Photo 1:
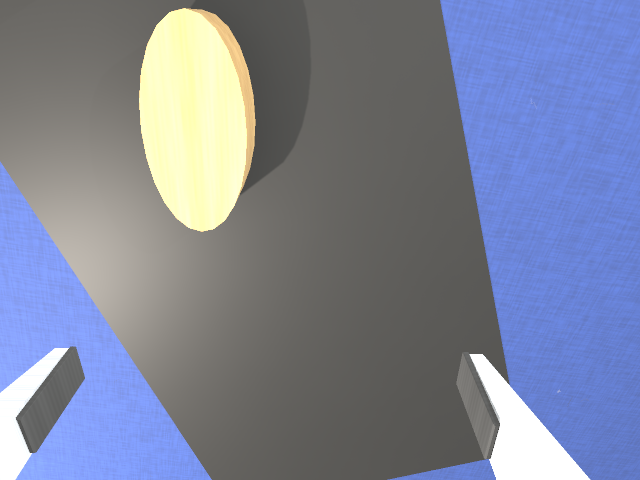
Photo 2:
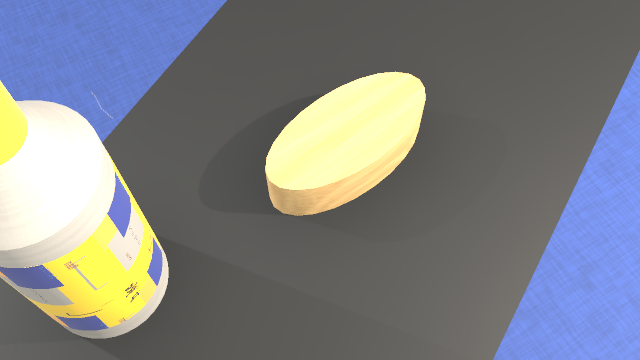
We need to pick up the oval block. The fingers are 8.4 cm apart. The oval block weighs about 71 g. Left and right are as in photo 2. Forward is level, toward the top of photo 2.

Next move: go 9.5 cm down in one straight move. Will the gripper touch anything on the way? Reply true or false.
false
